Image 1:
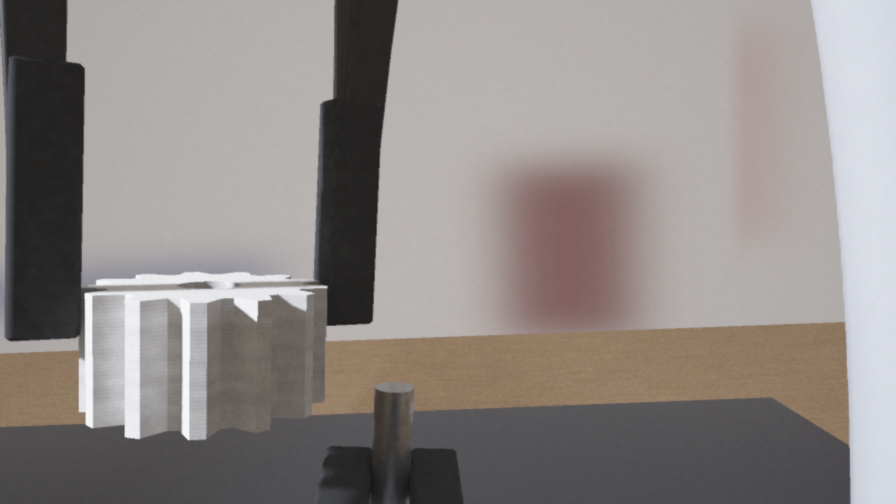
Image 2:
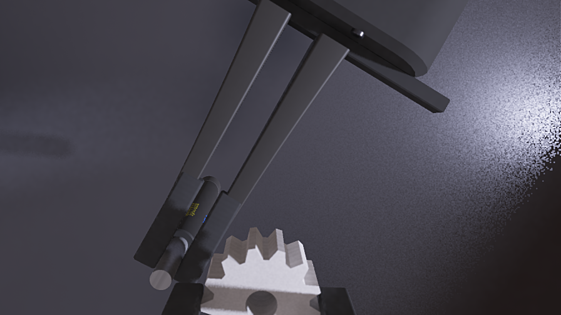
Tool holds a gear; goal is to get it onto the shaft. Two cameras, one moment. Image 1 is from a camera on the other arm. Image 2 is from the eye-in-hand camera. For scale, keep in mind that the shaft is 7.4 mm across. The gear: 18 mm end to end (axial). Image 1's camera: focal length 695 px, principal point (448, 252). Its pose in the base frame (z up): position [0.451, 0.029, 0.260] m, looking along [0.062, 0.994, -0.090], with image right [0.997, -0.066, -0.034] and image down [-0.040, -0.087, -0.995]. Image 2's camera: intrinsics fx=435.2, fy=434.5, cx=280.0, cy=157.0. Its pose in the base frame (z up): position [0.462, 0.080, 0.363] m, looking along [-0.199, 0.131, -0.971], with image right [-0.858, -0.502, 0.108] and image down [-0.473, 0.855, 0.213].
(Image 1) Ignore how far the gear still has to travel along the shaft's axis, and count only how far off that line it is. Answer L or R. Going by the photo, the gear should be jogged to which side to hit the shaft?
R
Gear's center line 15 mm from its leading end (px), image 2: (261, 299)
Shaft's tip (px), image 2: (160, 280)
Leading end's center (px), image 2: (261, 277)
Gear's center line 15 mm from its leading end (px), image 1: (209, 305)
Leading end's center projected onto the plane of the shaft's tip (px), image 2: (261, 274)
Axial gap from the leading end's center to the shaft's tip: 0.20 cm
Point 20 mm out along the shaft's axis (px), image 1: (399, 280)
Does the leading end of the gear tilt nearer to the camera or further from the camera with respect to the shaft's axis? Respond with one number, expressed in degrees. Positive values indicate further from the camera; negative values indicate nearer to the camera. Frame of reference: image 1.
0
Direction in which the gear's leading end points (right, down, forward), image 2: [-0.04, -0.19, 0.98]
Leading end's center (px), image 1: (208, 400)
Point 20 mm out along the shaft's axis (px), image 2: (144, 311)
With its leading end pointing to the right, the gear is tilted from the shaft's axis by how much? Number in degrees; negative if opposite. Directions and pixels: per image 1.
1
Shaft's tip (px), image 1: (394, 387)
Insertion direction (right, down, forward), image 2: [-0.03, -0.19, 0.98]
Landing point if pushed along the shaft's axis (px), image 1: (208, 413)
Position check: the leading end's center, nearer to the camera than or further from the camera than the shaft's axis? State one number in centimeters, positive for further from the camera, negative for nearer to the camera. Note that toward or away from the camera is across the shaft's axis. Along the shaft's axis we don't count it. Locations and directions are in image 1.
-1.49
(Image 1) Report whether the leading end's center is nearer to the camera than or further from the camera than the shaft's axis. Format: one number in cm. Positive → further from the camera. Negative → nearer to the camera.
-1.49
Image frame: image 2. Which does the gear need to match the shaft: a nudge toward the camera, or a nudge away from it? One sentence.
It needs a nudge away from the camera.
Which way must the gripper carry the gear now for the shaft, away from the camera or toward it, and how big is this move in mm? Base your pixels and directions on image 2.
Away from the camera, 11.1 mm.
